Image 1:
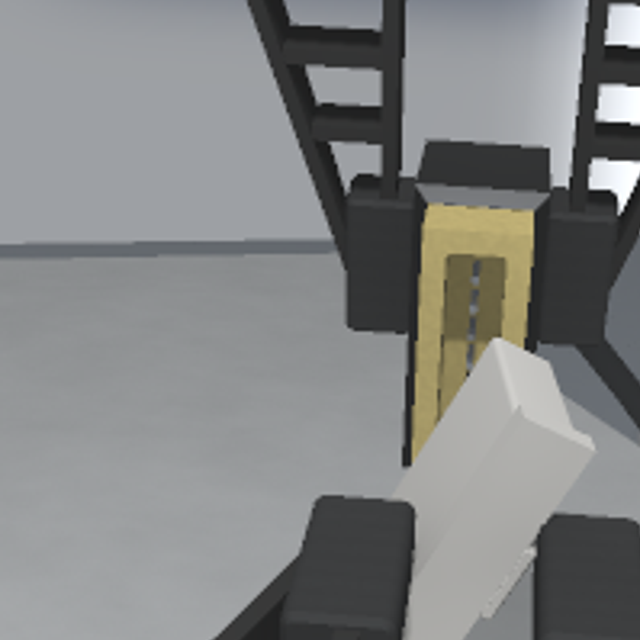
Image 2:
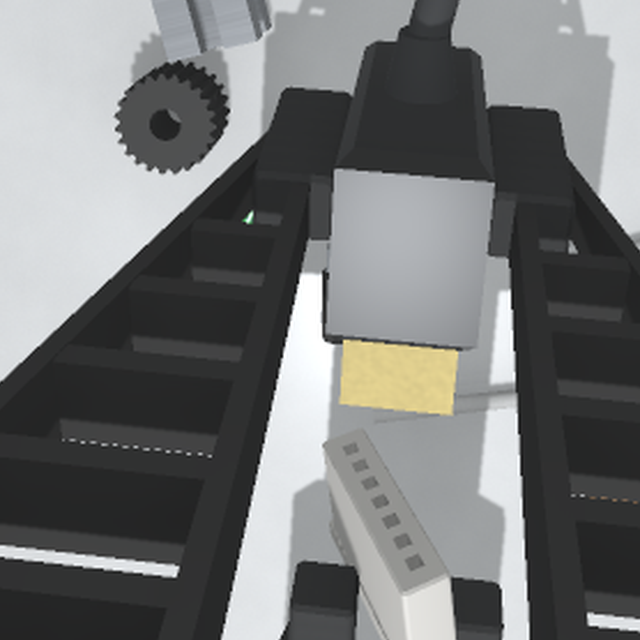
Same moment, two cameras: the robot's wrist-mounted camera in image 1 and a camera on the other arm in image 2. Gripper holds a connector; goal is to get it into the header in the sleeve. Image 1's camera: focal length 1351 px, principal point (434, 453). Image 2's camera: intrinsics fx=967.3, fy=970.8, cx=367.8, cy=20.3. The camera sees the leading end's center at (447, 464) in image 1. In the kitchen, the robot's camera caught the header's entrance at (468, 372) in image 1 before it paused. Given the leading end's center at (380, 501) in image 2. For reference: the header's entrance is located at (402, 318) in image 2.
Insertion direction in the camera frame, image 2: [0.06, -0.95, -0.29]
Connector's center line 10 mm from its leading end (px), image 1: (460, 531)

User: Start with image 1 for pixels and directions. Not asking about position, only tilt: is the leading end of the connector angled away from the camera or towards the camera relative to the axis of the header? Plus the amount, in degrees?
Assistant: 1 degree towards
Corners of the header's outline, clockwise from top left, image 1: (446, 252), (507, 257), (489, 482), (433, 477)

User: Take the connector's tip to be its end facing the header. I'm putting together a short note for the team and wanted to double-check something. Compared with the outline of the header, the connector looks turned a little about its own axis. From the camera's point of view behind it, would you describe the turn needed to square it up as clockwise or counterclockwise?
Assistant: Counterclockwise
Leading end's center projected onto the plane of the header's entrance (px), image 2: (393, 328)

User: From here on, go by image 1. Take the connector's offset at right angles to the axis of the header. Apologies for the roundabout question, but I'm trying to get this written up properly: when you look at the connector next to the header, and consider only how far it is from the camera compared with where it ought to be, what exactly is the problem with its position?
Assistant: It's too close to the camera
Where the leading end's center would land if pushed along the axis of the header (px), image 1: (461, 353)
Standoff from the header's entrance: 22 mm
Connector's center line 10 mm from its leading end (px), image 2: (388, 570)
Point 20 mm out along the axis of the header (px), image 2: (390, 472)

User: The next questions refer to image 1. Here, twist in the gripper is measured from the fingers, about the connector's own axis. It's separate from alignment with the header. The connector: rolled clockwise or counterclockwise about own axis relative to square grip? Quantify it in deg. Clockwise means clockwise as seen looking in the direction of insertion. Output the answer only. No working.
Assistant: 27 degrees clockwise

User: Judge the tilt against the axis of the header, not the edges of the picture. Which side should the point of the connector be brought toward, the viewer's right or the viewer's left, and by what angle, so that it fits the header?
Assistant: The viewer's right, 9°

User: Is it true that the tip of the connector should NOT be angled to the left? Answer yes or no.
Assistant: yes
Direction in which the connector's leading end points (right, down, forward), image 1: [-0.09, -0.51, 0.86]

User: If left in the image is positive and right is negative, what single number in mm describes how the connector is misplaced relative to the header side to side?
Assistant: +1 mm

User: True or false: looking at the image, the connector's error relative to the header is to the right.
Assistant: False
